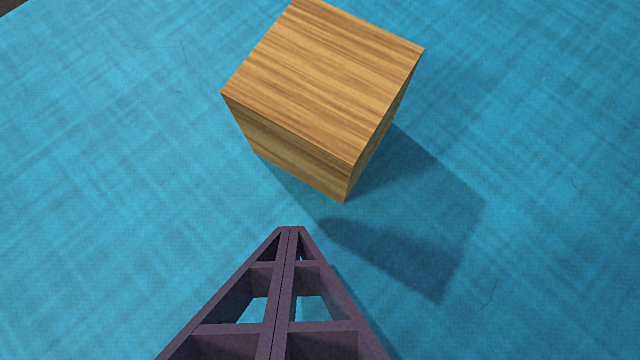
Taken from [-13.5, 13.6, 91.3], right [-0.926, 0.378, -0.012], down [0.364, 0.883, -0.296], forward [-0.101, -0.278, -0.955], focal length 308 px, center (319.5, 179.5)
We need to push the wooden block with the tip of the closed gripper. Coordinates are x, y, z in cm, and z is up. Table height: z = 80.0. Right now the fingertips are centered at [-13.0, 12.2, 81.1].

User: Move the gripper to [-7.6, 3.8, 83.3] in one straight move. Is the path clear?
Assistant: Yes.

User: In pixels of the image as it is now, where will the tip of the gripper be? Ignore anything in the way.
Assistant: [34, 49]
